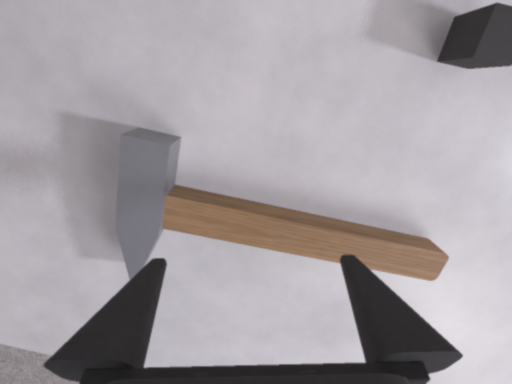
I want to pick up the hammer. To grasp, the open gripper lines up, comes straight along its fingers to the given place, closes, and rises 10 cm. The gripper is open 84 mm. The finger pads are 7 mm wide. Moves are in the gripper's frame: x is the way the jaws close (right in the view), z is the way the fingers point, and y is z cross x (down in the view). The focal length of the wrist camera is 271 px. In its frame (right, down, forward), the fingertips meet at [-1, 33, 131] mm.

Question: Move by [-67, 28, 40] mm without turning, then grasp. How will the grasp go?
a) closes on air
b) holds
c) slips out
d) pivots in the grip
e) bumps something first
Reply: a

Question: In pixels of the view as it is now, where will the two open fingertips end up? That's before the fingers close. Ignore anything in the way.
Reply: [86, 236] and [214, 234]

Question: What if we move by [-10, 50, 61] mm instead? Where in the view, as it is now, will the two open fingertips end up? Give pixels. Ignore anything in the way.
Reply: [185, 231] and [294, 229]

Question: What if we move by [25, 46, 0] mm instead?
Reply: [226, 305] and [366, 302]
